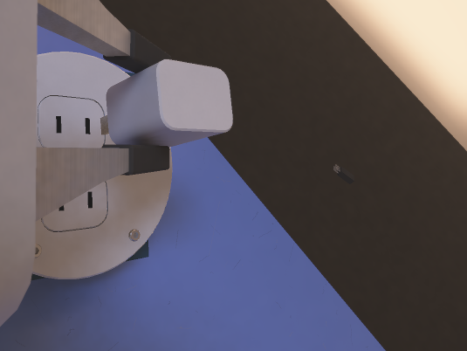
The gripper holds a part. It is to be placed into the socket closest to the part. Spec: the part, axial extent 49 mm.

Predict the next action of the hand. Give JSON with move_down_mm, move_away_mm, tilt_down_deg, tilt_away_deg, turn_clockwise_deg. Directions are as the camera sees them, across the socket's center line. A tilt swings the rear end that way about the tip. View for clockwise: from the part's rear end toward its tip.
{"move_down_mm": -4.2, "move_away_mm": -3.1, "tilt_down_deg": 5, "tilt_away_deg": 2, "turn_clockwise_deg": 0}

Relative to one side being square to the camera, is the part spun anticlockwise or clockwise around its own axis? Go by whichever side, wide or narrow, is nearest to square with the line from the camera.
clockwise
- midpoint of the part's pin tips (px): (117, 127)
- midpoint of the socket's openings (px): (73, 125)
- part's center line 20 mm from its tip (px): (146, 116)
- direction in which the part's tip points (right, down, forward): [-0.69, 0.14, 0.71]
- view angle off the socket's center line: 28.2°
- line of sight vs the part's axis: 31.8°
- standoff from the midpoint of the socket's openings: 26.6 mm
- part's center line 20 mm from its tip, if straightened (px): (149, 121)
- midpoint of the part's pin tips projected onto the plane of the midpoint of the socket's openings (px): (82, 133)
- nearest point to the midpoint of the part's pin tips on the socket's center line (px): (108, 117)
